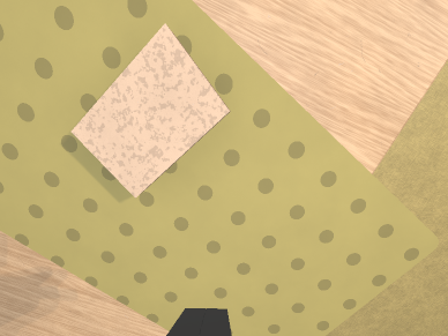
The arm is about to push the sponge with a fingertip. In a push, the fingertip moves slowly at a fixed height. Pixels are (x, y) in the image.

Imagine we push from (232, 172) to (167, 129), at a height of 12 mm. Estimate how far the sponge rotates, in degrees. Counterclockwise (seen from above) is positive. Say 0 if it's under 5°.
0
